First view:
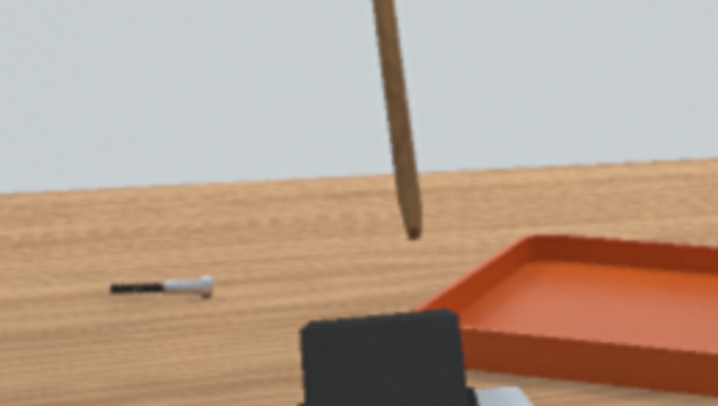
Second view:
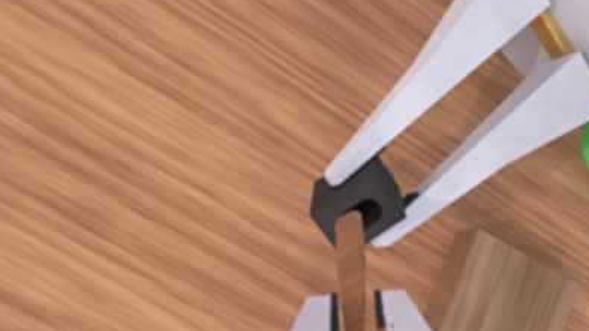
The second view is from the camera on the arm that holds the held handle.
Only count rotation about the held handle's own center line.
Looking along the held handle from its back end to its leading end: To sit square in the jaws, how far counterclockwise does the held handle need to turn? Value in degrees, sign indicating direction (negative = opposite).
-27
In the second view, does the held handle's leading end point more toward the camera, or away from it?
Away
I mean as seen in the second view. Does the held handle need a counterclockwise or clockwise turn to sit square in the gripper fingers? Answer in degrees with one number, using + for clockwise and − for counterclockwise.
27
